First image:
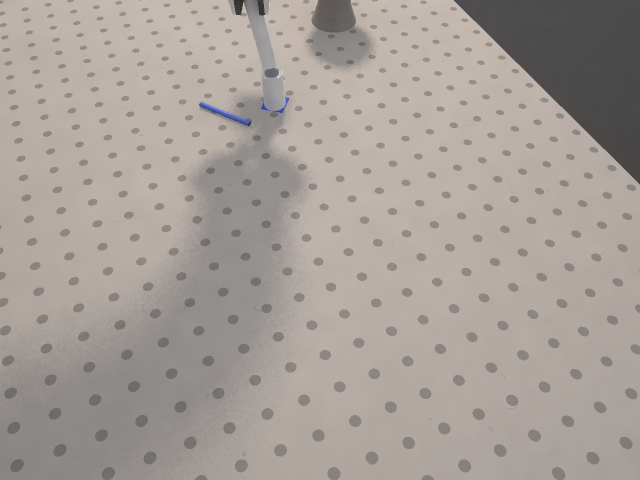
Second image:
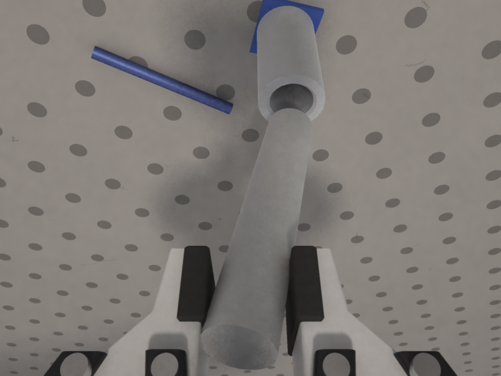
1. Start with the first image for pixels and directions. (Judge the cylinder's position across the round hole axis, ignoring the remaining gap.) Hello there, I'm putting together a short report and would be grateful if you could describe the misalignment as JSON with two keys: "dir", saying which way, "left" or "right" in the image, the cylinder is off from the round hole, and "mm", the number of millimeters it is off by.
{"dir": "left", "mm": 1.2}

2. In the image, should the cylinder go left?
No

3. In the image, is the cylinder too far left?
Yes

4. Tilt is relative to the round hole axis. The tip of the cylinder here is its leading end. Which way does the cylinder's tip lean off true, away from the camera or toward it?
Toward

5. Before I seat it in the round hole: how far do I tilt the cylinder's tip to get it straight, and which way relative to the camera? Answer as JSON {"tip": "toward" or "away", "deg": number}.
{"tip": "away", "deg": 15}

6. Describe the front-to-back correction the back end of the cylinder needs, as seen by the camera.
Leaning toward the camera

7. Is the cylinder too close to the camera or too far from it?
Too close

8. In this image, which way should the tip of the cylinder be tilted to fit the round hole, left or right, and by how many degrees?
Left, 9 degrees

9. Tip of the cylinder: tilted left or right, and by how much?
Right by 9°
